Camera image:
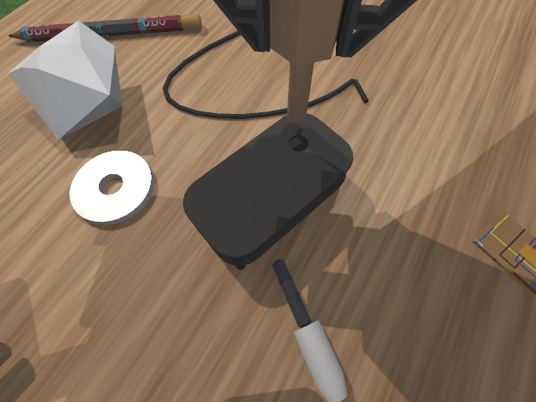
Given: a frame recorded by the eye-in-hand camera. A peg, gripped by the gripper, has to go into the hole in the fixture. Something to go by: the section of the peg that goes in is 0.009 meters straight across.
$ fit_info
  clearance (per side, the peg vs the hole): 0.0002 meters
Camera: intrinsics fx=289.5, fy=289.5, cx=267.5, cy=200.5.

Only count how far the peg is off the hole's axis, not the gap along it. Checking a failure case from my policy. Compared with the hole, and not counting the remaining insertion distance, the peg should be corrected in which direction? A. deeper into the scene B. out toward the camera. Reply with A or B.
B

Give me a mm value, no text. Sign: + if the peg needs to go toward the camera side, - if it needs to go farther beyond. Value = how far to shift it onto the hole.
9.9

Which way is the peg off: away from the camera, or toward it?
away

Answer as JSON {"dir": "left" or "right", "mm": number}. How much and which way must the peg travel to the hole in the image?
{"dir": "right", "mm": 2.4}
